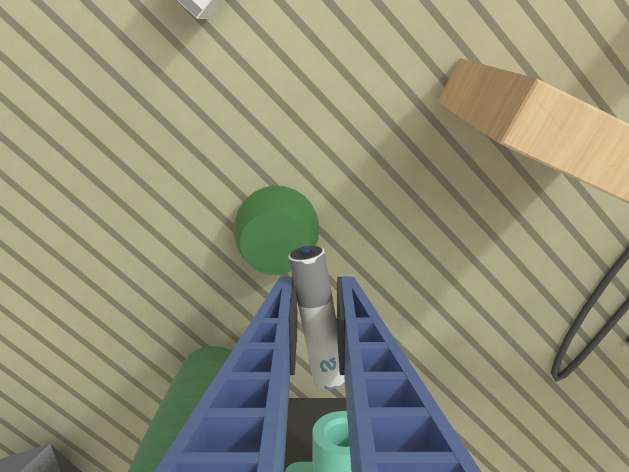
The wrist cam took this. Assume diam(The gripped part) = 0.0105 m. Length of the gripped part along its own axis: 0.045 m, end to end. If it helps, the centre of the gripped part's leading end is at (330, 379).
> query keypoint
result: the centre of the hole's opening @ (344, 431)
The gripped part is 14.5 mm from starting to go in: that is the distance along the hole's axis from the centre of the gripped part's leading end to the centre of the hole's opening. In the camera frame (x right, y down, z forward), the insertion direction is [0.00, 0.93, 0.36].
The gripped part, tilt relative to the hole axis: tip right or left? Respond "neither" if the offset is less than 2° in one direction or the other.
right

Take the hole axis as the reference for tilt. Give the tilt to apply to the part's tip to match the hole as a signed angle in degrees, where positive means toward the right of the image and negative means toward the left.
-9°

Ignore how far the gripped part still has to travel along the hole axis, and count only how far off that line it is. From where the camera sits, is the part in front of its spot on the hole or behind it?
behind

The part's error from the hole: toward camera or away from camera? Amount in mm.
Away from camera, 6.7 mm.

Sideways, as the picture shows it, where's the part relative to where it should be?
Too far left

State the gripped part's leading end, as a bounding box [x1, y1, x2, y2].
[314, 370, 345, 389]

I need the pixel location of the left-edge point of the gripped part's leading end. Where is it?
(314, 381)

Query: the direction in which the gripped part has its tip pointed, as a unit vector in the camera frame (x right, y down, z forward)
[0.17, 0.92, 0.35]

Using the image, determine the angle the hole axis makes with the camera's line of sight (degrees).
50°

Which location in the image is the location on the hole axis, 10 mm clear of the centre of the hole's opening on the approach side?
(345, 405)

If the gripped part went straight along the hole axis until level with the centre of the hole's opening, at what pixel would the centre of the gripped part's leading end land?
(329, 417)

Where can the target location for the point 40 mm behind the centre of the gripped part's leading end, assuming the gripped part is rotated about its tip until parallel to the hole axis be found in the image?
(330, 262)
